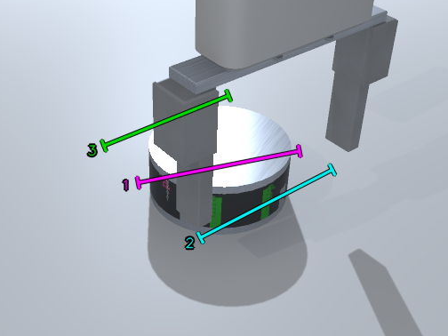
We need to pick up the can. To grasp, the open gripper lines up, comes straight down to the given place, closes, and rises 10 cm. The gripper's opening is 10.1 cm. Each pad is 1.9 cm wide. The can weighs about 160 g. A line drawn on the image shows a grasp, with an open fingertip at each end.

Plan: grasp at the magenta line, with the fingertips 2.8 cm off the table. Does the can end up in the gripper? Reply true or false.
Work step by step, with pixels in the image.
Open fingertips: (138, 182) and (299, 151)
Way in: clear.
The fingers overlap it by 0.7 cm from their tips.
Width at the pads: 8.3 cm
Once gripped, the pads press on it about 10° from head-on.
Weight: about 160 g
Center of mass: (219, 166), 1.4 cm horizontally from the middle of where it's gripped
The pads can hold that.
Answer: true
